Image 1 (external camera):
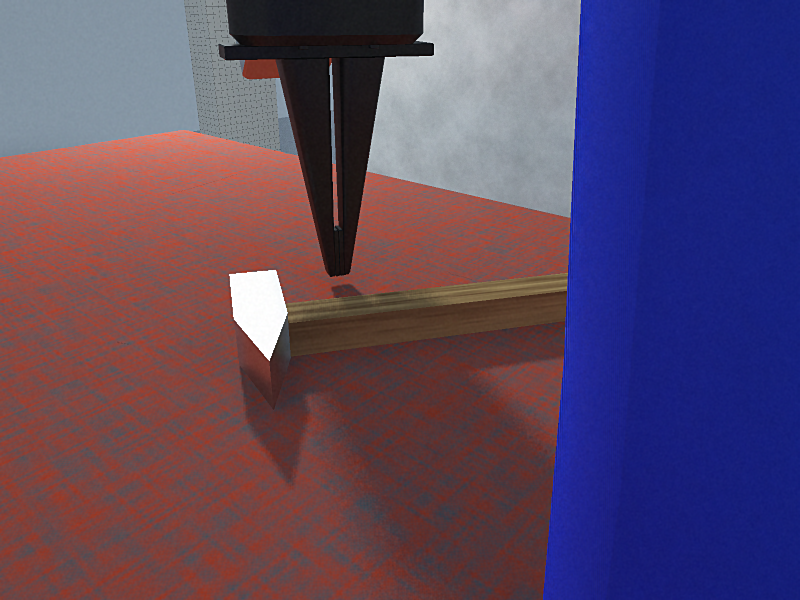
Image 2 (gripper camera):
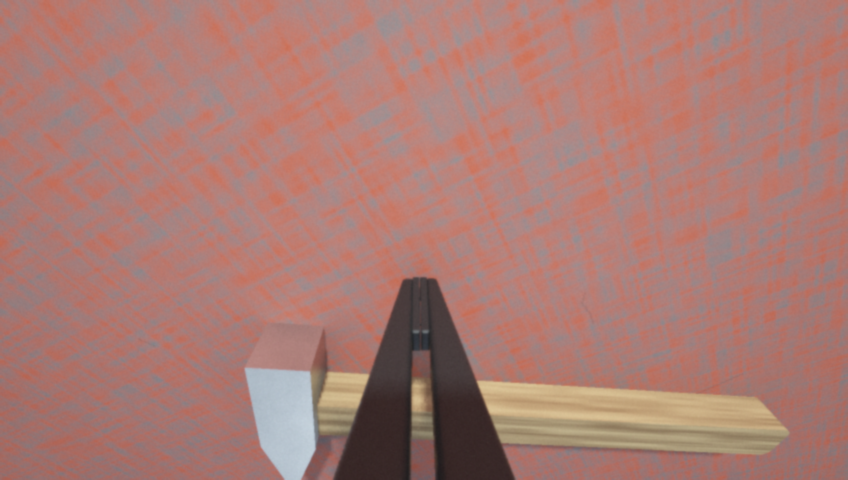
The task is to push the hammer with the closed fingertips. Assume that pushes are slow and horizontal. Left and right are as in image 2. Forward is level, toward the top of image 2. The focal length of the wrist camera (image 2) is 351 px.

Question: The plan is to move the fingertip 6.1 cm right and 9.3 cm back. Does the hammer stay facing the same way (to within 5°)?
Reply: No
